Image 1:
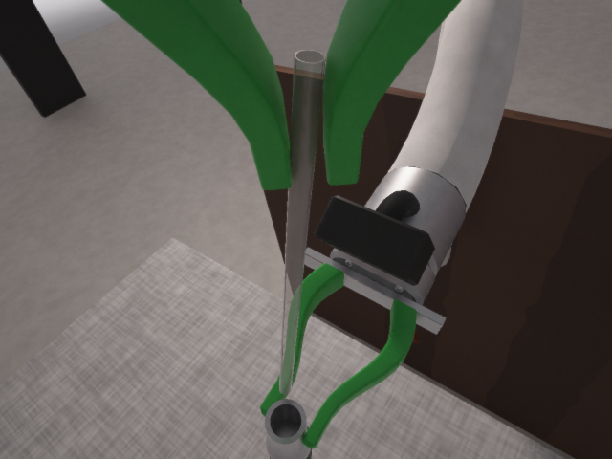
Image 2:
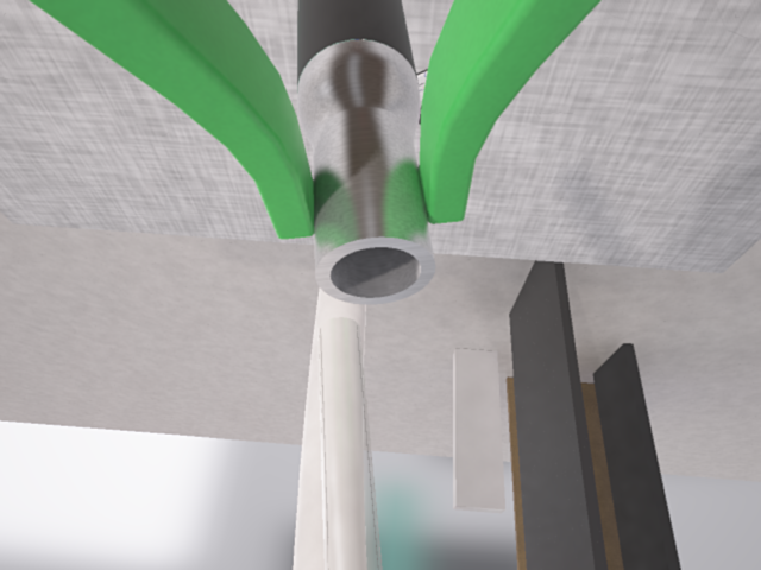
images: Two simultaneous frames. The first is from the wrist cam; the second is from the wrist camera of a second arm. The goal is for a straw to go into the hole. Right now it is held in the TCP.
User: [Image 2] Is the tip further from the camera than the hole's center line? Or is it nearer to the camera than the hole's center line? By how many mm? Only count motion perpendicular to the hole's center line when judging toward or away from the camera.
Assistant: 8.9 mm nearer
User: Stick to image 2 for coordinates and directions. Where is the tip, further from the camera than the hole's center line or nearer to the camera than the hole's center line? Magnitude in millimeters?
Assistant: 8.9 mm nearer
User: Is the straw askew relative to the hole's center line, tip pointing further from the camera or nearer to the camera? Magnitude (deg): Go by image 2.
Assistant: 5.4 degrees further
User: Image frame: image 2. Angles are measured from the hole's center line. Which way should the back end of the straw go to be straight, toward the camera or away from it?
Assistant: Away from the camera, by 5.4°.
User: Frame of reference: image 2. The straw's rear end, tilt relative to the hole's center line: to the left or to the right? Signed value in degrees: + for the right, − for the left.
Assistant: 1.0
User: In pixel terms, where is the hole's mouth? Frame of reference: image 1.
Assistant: [285, 420]
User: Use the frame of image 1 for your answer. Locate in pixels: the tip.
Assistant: [285, 388]
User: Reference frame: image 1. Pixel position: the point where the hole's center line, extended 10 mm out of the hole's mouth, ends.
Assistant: [284, 415]
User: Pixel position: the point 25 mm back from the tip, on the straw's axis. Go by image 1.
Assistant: [286, 366]
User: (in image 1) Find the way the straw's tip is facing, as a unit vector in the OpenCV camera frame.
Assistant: [-0.07, 0.68, 0.73]
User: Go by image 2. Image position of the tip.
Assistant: [338, 329]
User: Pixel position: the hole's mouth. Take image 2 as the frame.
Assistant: [375, 274]
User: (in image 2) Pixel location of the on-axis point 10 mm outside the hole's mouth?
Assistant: [380, 325]
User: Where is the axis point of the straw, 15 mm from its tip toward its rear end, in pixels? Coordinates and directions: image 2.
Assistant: [345, 432]
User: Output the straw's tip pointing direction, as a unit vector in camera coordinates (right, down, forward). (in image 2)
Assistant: [-0.11, -0.79, 0.61]
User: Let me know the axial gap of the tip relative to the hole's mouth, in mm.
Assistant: 14.7
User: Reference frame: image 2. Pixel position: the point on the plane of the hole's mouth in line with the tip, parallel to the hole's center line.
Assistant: [334, 245]
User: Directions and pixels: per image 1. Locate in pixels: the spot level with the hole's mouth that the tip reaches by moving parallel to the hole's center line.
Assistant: [286, 397]
